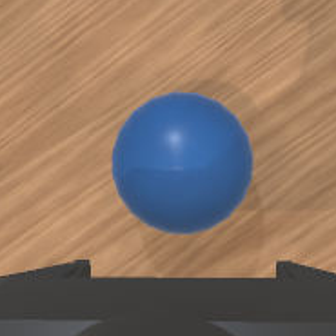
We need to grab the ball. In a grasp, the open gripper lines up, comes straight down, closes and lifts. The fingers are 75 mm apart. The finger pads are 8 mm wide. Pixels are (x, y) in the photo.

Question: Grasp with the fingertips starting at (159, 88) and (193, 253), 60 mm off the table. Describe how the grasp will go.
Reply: It slips out of the fingers as they lift.
